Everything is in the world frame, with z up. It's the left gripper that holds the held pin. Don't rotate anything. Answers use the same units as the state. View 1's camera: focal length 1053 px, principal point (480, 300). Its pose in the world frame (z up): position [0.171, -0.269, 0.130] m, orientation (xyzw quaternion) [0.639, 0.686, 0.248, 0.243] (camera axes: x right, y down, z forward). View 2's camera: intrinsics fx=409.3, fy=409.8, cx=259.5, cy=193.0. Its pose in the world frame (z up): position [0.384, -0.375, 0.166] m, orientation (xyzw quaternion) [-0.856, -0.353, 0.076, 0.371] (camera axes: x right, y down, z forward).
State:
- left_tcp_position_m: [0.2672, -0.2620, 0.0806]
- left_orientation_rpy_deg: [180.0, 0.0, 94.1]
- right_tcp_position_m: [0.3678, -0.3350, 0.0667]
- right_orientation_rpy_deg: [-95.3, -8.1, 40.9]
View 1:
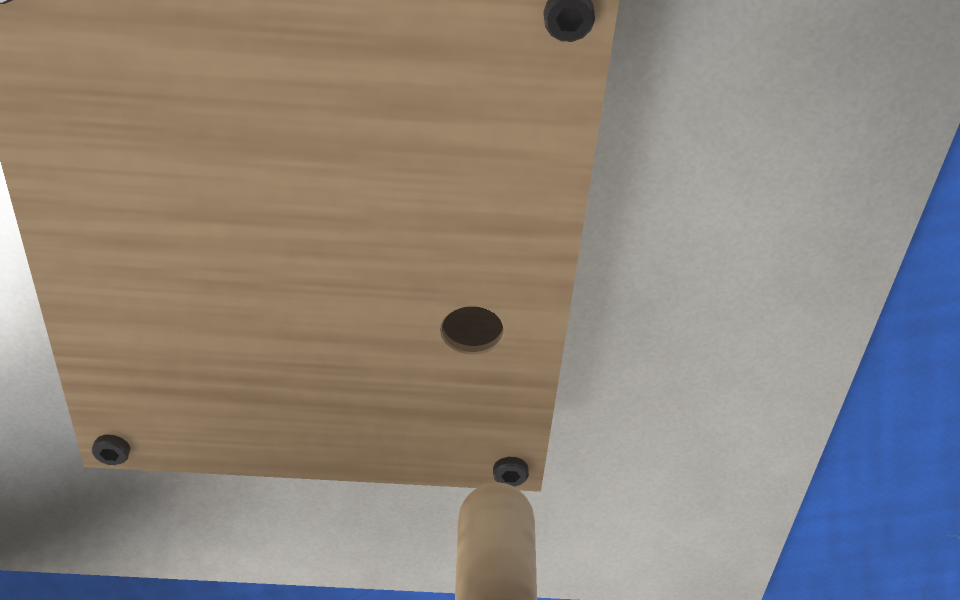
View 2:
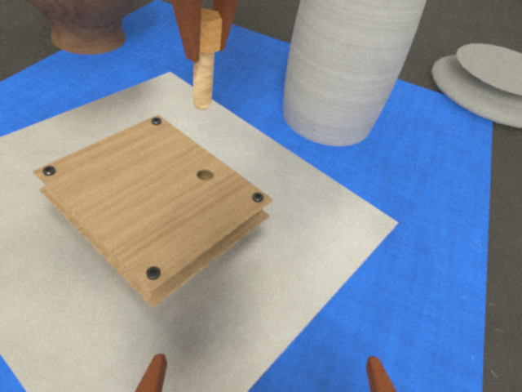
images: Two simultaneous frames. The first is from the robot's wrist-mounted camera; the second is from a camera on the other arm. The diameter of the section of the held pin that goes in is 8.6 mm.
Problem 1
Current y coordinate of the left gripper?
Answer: -0.2620
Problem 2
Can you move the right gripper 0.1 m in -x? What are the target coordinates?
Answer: [0.2678, -0.3350, 0.0667]
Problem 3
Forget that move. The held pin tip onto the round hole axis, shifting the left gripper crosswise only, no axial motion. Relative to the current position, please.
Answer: [0.0073, -0.0031, 0.0000]
